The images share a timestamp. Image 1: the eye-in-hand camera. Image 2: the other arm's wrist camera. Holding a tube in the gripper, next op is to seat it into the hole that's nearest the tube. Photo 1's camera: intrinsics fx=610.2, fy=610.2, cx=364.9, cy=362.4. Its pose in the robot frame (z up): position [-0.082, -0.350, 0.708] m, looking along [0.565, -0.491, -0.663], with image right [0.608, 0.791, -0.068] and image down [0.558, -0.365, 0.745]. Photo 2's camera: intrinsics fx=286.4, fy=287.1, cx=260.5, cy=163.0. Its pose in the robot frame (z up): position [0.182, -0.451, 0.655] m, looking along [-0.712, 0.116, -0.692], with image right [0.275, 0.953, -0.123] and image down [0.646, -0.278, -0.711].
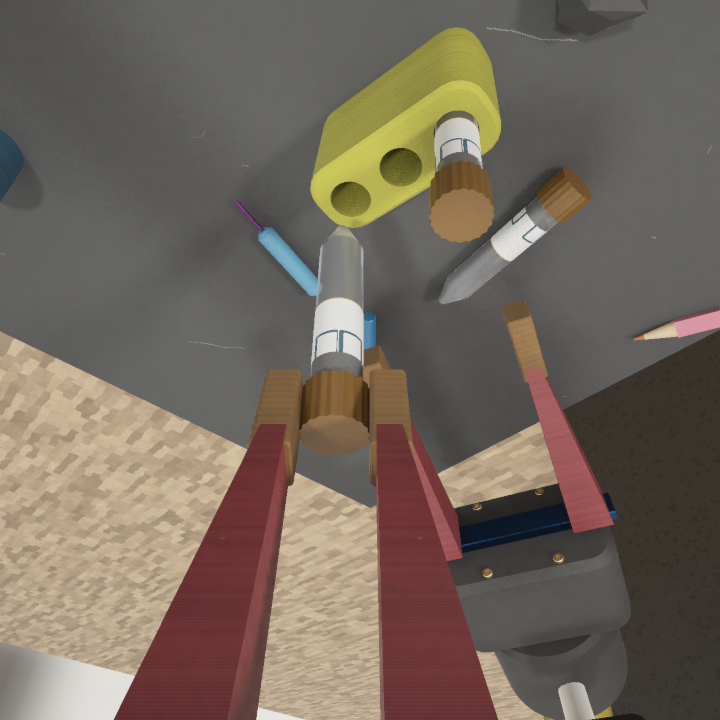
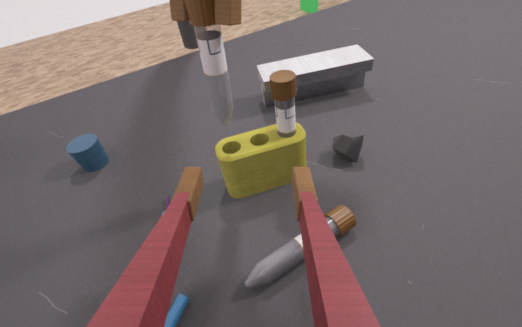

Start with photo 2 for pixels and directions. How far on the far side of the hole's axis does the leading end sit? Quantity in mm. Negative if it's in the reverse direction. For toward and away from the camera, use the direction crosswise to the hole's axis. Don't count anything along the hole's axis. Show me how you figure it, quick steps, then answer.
Photo 2: leading end at [225, 124], hole at [231, 147]
Photo 1: leading end at [342, 229], hole at [350, 199]
Let g be the gap along the axis, d the offset away from photo 2's camera, and s the offset to the right in photo 2
s ≈ 0.1 mm
In photo 2 it looks 17.1 mm out along the axis: 0.77 g + 0.64 d = 17.1
In photo 1 it looks 10.3 mm out along the axis: 0.56 g - 0.6 d - 0.57 s = 10.3
Solving: g = 20.6 mm, d = 2.0 mm
So: 2.0
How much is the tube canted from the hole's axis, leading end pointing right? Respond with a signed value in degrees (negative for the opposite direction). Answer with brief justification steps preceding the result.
Leading end at [225, 124]
50 mm back along its center line: [213, 59]
If it were straight, that would be at [208, 58]
The difference has a component of 4.4 px right
At about 1.65 px/mm, that's 4.4 / 1.65 = 2.7 mm
Its tail end leans asin(2.7 / 50) = 3° that way, so its leading end points left
So: -3
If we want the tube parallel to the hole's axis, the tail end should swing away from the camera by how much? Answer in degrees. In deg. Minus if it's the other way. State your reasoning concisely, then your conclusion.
Leading end at [225, 124]
50 mm back along its center line: [213, 59]
If it were straight, that would be at [208, 58]
The difference has a component of 1.4 px closer to the camera
At about 0.68 px/mm, that's 1.4 / 0.68 = 2.1 mm
Its tail end leans asin(2.1 / 50) = 2° that way, so its leading end points farther from the camera
So: 2
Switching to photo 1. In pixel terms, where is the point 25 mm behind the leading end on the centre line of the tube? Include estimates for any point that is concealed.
[340, 276]
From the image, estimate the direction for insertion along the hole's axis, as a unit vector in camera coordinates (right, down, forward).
[0.07, -0.75, 0.66]
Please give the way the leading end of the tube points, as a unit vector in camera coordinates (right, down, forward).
[0.00, -0.75, 0.66]
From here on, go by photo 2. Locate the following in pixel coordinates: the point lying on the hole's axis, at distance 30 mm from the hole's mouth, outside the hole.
[223, 115]
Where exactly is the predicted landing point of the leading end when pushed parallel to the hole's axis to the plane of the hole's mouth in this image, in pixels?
[231, 145]
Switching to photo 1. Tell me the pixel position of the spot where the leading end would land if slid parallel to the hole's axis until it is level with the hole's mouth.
[347, 195]
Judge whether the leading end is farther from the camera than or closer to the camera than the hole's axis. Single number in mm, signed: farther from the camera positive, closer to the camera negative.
-1.4
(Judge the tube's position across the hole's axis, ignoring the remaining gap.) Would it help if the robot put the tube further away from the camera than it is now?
Yes
